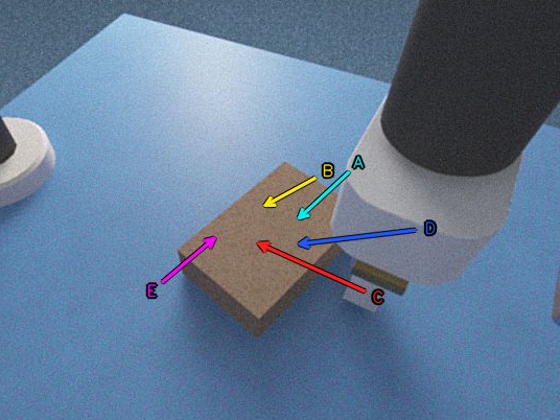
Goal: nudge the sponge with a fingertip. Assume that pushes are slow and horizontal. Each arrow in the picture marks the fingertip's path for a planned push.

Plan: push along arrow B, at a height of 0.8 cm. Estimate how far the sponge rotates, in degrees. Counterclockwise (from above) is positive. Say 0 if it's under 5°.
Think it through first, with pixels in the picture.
The push goes from (314, 178) to (265, 205).
In the picture, it goes mostly left.
The center of mass is at (272, 242). Projected to the push's height, it's at (271, 248).
The push's line passes above the center of mass.
Pushing left, above the center of mass, turns it counterclockwise.
Answer: 21
